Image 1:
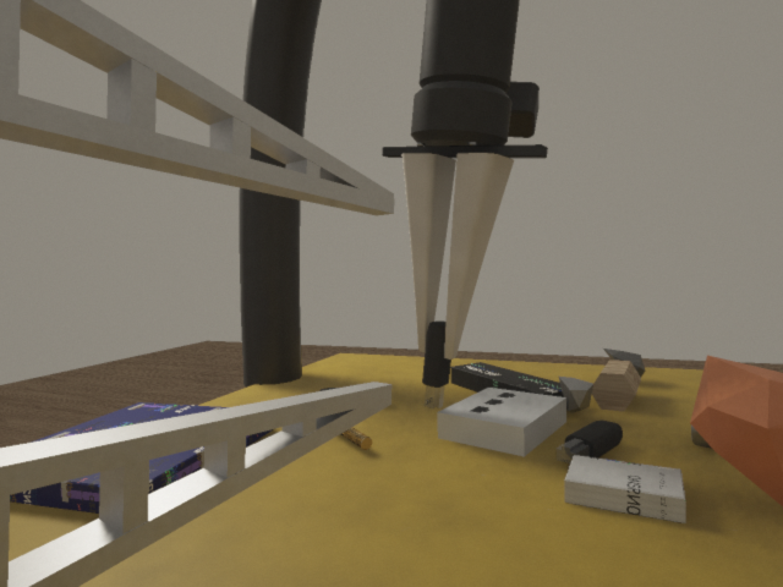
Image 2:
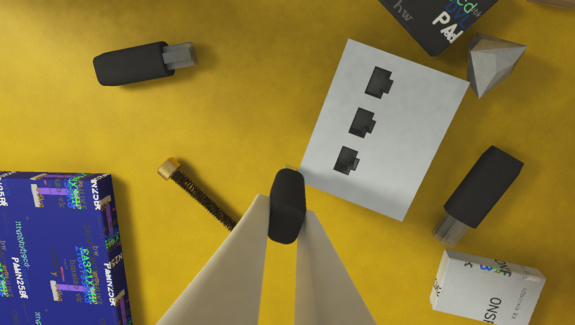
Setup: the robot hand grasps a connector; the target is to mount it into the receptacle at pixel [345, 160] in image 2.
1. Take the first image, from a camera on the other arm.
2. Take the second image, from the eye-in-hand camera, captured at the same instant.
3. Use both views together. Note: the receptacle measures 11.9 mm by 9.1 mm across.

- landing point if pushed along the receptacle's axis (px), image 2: [288, 174]
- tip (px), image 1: [433, 405]
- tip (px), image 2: [287, 175]
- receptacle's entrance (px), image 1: [479, 409]
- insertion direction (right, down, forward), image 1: [0.03, 1.00, 0.06]
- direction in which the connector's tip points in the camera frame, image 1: [-0.08, 0.99, 0.15]
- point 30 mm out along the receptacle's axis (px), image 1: [478, 363]
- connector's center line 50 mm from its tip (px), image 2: [285, 220]
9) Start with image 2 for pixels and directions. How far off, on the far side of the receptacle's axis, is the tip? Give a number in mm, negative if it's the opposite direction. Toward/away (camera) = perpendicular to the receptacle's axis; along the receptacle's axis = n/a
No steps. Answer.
+16
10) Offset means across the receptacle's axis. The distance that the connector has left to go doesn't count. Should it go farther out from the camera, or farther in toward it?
Farther in toward the camera, 16 mm.
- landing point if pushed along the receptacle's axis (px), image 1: [433, 410]
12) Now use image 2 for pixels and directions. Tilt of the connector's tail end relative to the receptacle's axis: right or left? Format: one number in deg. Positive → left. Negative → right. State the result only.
-8
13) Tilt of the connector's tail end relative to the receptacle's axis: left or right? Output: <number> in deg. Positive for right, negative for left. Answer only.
+8
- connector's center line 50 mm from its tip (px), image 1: [440, 329]
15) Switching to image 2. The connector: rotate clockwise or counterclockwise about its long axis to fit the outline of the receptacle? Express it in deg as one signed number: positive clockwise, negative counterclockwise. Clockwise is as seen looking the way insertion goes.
0
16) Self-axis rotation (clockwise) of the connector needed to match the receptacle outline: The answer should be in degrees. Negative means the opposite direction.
0
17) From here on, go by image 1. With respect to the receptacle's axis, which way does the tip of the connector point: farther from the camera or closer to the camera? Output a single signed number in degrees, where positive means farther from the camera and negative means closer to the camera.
+4
